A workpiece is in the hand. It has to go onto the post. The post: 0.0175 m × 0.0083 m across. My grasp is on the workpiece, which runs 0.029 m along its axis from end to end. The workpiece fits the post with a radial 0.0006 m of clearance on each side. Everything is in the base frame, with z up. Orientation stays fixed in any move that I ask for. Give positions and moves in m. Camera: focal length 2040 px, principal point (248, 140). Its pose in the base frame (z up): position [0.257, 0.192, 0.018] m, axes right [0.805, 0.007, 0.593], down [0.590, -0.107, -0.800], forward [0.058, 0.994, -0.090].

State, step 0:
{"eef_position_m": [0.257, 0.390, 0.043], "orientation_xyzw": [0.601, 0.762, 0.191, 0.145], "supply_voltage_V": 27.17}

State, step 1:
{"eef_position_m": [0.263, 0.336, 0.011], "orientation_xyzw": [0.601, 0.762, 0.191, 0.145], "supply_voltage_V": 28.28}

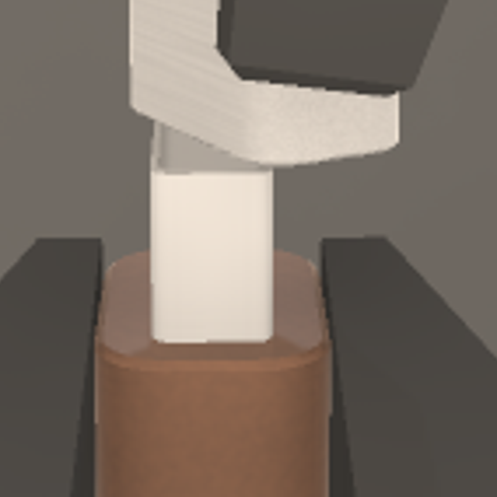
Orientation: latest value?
[0.601, 0.762, 0.191, 0.145]

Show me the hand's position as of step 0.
[0.257, 0.390, 0.043]
